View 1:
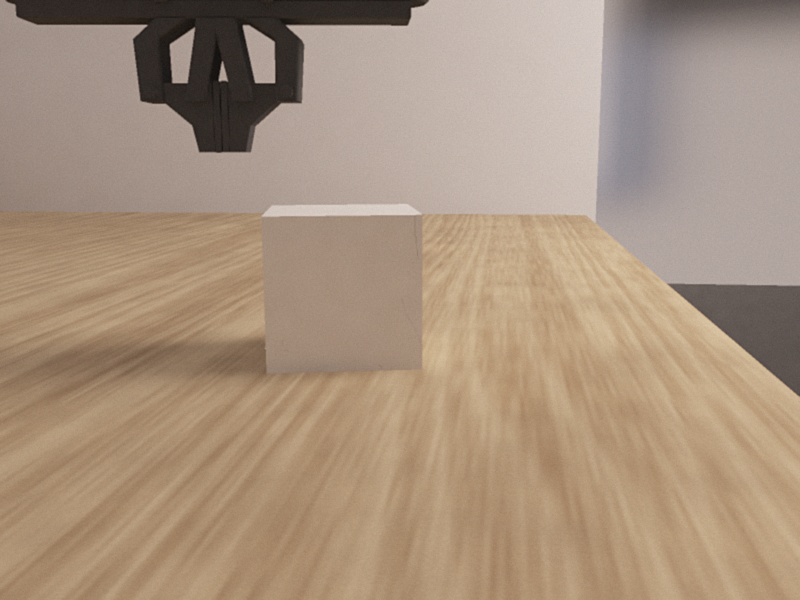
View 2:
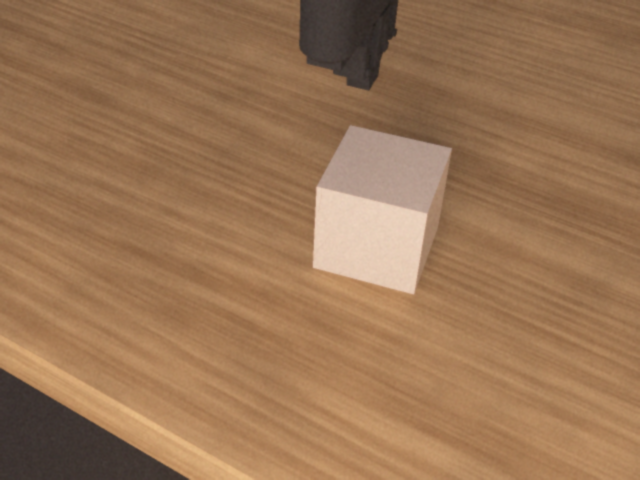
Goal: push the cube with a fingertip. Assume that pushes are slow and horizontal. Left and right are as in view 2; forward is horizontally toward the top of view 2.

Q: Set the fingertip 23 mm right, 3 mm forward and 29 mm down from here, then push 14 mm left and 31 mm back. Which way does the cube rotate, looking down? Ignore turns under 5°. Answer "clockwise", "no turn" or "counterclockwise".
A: counterclockwise
